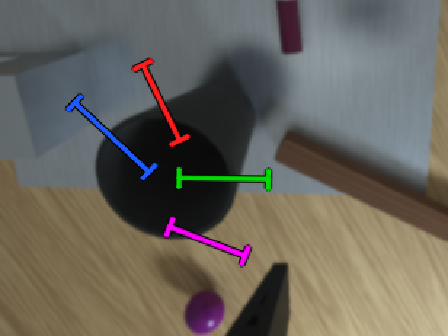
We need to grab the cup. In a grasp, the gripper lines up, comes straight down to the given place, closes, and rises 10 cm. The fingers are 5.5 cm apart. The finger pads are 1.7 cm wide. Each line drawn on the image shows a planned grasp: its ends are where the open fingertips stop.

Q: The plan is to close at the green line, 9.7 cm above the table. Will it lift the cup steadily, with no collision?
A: Yes
